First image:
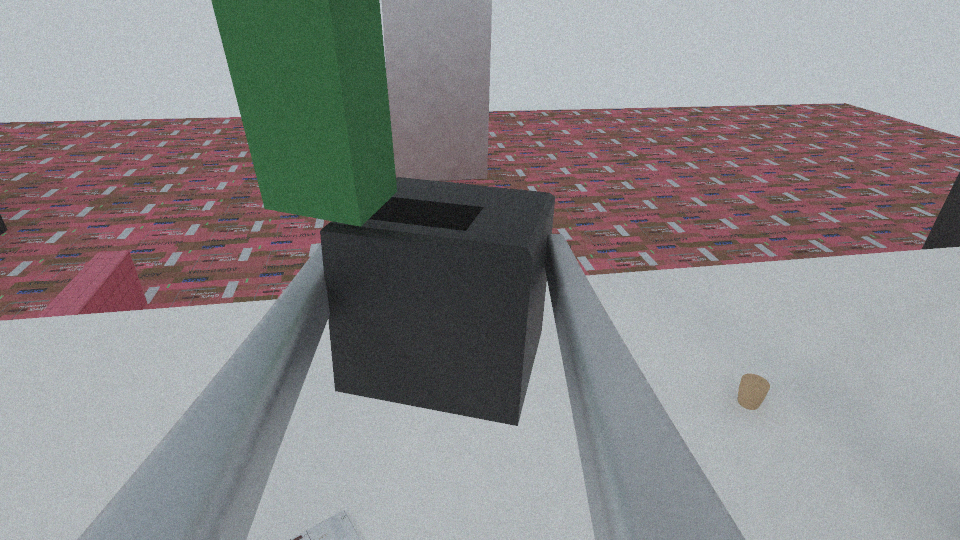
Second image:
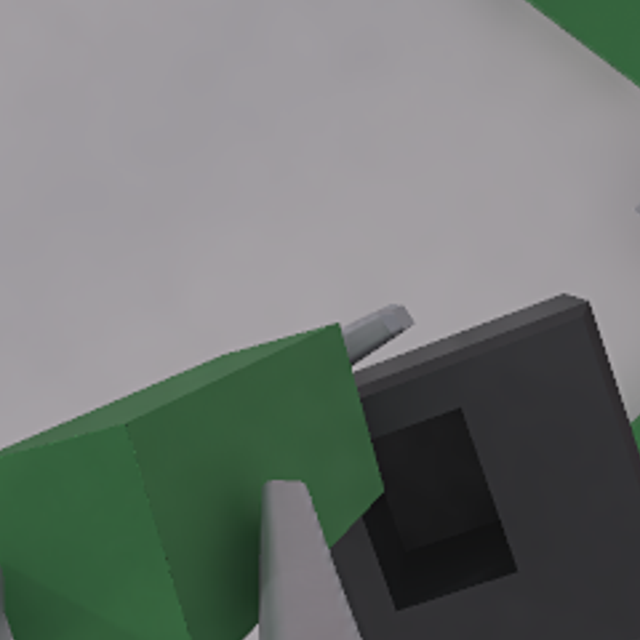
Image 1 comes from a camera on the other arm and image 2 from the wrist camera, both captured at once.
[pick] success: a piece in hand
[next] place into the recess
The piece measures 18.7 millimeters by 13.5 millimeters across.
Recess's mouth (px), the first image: (426, 212)
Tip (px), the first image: (333, 200)
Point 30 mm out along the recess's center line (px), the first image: (425, 42)
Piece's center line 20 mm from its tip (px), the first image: (313, 85)
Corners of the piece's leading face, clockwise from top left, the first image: (264, 209), (309, 177), (397, 191), (360, 226)
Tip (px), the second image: (303, 422)
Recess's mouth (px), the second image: (428, 511)
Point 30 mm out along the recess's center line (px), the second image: (423, 568)
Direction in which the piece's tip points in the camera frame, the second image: [0.33, -0.28, 0.90]
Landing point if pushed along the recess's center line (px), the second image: (306, 418)
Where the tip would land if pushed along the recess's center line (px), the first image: (334, 219)

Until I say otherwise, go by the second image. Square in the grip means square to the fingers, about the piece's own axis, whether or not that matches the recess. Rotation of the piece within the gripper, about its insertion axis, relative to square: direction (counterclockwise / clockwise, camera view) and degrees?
counterclockwise, 18.1°

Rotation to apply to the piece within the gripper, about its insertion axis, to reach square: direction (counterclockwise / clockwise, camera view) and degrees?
clockwise, 18.1°

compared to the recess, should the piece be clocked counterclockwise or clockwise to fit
counterclockwise

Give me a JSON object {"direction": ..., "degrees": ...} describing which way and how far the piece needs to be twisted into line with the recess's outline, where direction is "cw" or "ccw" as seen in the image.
{"direction": "ccw", "degrees": 5.0}

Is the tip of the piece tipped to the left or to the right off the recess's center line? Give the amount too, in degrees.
9.2° right

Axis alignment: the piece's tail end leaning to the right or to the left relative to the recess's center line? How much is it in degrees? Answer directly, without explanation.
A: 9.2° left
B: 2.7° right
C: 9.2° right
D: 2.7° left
A

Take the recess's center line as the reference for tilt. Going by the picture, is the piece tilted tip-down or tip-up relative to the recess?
tip-up

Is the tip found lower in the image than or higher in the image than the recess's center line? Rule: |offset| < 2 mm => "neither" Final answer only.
Higher

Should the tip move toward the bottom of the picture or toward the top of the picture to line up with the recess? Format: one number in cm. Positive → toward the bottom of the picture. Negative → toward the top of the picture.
1.0

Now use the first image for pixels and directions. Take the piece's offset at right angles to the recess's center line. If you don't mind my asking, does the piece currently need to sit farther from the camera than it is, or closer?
farther
